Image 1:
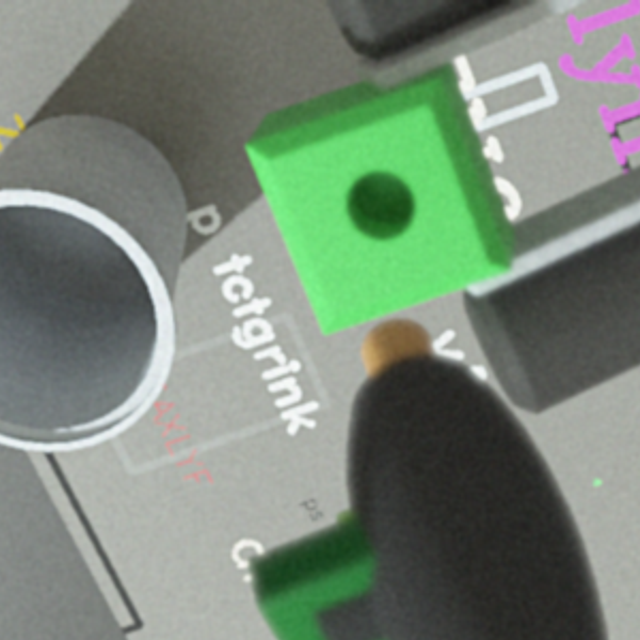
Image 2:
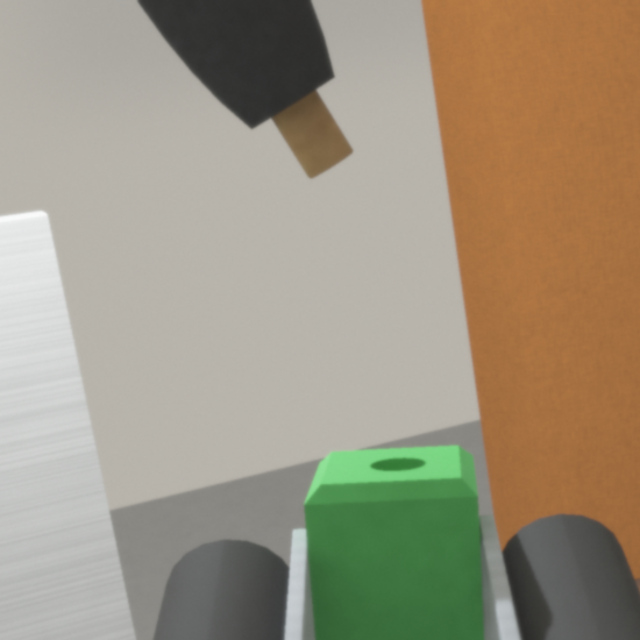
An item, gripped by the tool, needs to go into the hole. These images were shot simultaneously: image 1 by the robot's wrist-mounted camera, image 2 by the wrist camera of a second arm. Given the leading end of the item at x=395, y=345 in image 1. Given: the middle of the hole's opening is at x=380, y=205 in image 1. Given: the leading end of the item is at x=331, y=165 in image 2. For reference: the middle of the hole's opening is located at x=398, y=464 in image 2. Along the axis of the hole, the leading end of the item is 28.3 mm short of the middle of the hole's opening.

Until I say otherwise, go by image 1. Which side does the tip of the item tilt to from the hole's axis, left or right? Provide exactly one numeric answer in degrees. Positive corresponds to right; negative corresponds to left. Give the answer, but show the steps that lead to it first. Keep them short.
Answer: Tip at x=395, y=345
20 mm back along its center line: x=468, y=547
If it were straight, that would be at x=375, y=431
The difference has a component of 82.3 px right
At about 16.6 px/mm, that's 82.3 / 16.6 = 5.0 mm
Its tail end leans asin(5.0 / 20) = 14° that way, so its tip points left
=> -14

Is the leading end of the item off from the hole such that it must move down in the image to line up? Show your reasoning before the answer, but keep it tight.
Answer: Tip at x=395, y=345, hole at x=380, y=205
Gap along the axis ≈ 28.3 mm
Pushed straight in, it lands at x=417, y=253
Its miss has a component of 48.7 px down in the image
Scale that way ≈ 12.93 px/mm
Offset = 48.7 / 12.93 = 3.8 mm
=> no

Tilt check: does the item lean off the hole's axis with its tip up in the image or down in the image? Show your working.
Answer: Tip at x=395, y=345
20 mm back along its center line: x=468, y=547
If it were straight, that would be at x=375, y=431
The difference has a component of 132.0 px down in the image
At about 15.8 px/mm, that's 132.0 / 15.8 = 8.4 mm
Its tail end leans asin(8.4 / 20) = 25° that way, so its tip points up in the image
=> up

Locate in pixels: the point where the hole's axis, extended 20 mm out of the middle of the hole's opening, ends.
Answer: x=361, y=262

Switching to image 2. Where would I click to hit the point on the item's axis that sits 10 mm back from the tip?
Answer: x=270, y=66

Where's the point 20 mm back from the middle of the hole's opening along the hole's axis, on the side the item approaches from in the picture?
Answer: x=386, y=254

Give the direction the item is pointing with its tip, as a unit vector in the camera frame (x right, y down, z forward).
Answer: [0.51, 0.81, 0.29]

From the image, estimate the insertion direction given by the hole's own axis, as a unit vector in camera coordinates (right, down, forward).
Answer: [0.05, 0.98, 0.21]

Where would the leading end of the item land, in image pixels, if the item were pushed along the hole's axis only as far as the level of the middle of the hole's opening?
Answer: x=351, y=469

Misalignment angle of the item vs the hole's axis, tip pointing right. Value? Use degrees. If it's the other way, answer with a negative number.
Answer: 29

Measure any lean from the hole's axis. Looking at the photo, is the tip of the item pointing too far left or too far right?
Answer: It's pointing too far right.
